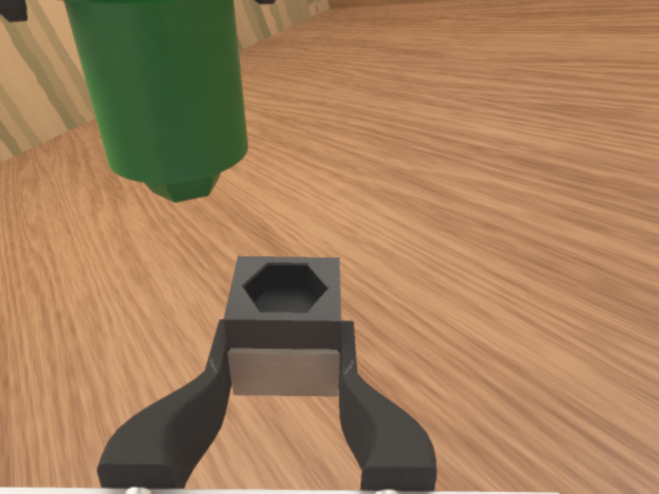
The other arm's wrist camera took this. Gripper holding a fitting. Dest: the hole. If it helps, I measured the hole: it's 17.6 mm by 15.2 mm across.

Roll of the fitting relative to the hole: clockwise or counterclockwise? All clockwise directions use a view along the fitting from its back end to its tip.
counterclockwise
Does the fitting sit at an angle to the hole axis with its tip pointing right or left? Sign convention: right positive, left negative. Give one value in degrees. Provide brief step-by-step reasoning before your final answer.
Tip at [186, 186]
30 mm back along its center line: [153, 8]
If it were straight, that would be at [158, 8]
The difference has a component of 5.0 px left
At about 6.99 px/mm, that's 5.0 / 6.99 = 0.7 mm
Its back end leans asin(0.7 / 30) = 1° that way, so its tip points right
Answer: 1
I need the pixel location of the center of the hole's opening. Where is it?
[285, 286]
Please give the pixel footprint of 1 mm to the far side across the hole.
3.1
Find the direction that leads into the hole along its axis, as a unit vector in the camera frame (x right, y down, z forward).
[-0.02, 0.81, 0.59]
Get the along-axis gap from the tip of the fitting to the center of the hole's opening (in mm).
23.8 mm
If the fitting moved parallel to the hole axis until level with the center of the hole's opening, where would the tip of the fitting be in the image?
[201, 286]
